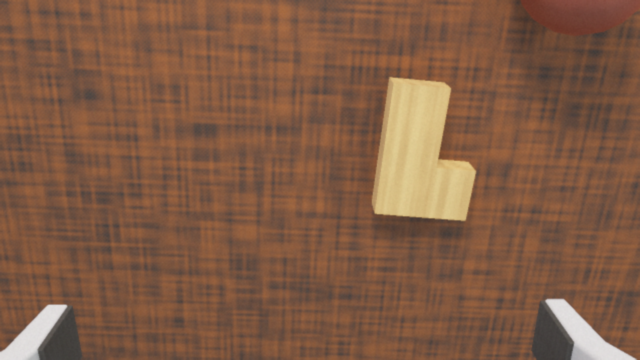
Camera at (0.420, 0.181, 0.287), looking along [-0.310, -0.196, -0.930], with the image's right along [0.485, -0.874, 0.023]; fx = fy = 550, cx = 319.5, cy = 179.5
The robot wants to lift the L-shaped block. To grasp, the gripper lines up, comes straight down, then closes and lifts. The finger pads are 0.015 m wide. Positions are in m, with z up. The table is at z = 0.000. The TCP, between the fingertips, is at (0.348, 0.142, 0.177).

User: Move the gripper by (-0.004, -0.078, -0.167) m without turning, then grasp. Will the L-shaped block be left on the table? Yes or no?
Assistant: No
